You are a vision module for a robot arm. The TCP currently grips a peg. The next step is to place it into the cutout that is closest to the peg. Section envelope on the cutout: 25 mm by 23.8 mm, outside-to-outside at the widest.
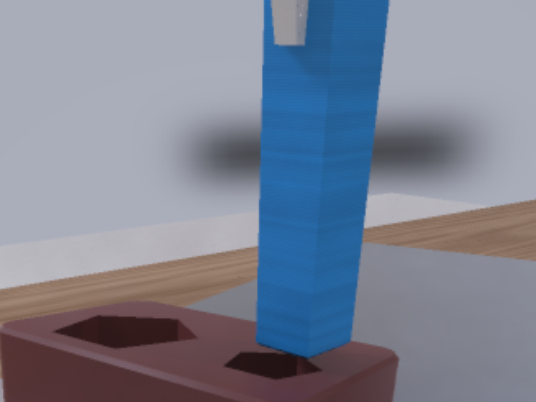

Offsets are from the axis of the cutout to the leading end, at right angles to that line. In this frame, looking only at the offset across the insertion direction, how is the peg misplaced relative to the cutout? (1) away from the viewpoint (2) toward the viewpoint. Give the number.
1

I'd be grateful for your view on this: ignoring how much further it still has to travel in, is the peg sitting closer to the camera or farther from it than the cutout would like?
farther

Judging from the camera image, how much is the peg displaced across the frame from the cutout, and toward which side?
7 mm toward the right

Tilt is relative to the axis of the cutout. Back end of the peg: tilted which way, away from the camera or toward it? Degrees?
Toward the camera, 12°

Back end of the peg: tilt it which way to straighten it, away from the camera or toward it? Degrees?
Away from the camera, 12°
